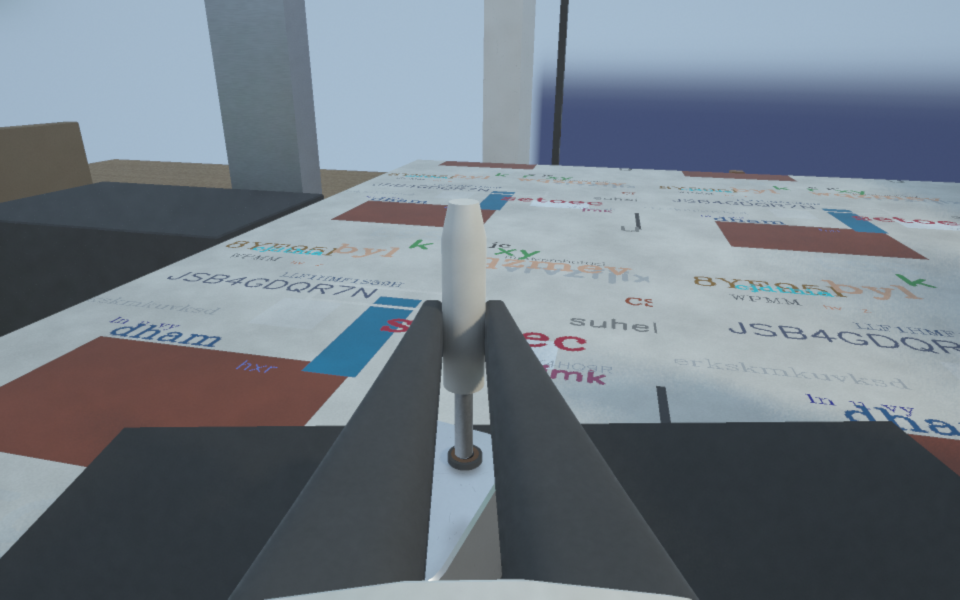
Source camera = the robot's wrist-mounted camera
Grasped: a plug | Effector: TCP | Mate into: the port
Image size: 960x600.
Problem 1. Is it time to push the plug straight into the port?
Not yet. Shift the plug 12.1 mm farther from the camera. Then guide it straight in.

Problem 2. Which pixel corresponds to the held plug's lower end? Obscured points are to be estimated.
x=463, y=454

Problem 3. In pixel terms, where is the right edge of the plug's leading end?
x=470, y=454

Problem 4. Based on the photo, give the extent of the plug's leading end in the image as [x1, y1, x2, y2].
[457, 450, 470, 458]

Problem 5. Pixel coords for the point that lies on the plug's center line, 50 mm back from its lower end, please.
x=463, y=236

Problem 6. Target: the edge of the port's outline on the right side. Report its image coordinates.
x=474, y=453

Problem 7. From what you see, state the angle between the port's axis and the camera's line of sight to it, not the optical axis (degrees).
53.4 deg

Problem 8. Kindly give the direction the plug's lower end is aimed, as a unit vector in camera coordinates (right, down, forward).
[-0.01, 0.93, 0.37]

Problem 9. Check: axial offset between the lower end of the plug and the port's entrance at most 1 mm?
no

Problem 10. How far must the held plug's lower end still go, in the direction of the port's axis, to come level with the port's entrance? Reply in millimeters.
8.7 mm

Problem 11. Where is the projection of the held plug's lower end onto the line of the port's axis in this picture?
x=465, y=423

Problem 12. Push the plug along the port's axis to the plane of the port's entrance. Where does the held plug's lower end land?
x=463, y=486

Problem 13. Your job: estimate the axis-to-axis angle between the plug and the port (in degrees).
0.0 deg
